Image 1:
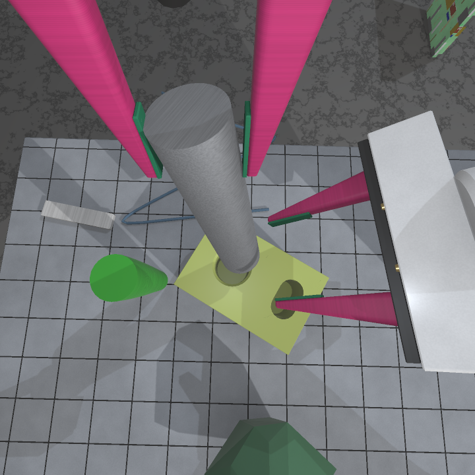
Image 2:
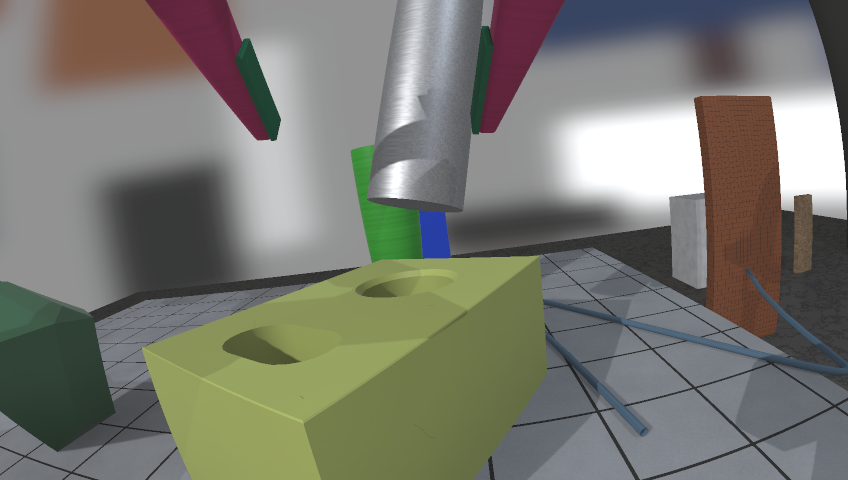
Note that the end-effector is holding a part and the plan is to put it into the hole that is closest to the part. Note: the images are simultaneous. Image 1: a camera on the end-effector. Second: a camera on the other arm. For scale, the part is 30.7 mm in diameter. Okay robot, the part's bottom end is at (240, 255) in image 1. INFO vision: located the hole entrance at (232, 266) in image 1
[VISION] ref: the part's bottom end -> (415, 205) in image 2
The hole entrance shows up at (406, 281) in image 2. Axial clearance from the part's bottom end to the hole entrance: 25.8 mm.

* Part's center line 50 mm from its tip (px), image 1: (229, 226)
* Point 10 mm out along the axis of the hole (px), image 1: (232, 265)
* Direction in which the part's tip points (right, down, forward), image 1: [0.16, 0.40, 0.90]
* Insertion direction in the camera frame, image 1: [-0.01, 0.17, 0.99]
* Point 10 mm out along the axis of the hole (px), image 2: (402, 253)
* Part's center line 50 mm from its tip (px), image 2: (432, 61)
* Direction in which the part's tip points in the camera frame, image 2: [-0.12, 0.99, -0.02]
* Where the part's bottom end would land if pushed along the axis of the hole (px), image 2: (426, 284)
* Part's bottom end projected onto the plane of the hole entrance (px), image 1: (239, 258)
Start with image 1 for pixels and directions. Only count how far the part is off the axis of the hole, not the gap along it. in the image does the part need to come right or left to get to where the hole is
left
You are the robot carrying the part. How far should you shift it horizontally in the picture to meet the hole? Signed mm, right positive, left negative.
-6.5 mm
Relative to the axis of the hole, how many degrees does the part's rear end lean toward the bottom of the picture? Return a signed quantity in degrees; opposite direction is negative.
-14
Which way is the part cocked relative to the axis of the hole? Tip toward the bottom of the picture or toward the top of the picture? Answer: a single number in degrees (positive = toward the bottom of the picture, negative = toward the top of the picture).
14
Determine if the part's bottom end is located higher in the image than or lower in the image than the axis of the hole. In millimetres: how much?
Higher, 6.8 mm
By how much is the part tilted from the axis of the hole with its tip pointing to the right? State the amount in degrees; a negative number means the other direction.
10
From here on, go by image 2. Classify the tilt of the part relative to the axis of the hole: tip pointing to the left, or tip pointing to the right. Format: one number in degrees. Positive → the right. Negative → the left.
-15
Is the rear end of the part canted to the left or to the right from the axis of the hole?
Right
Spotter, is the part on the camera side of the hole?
Yes
